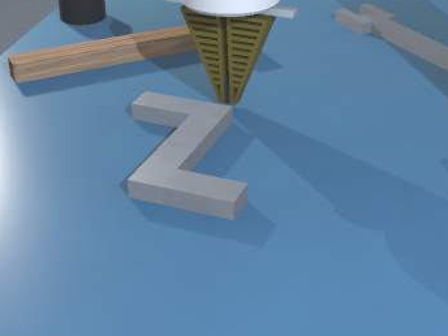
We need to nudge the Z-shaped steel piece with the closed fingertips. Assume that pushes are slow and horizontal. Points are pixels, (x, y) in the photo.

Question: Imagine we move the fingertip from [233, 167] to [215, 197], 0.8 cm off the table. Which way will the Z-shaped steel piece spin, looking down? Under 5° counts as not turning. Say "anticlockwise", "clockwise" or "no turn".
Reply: clockwise
